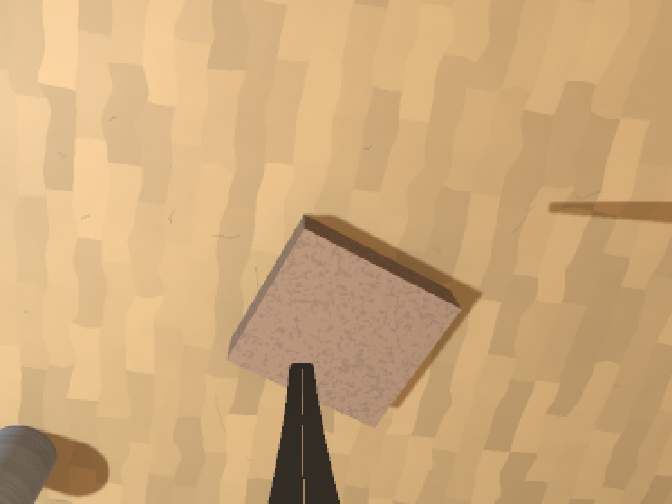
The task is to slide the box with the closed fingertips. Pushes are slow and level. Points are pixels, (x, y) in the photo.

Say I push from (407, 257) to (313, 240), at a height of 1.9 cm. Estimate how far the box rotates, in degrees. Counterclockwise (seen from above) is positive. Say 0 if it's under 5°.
8
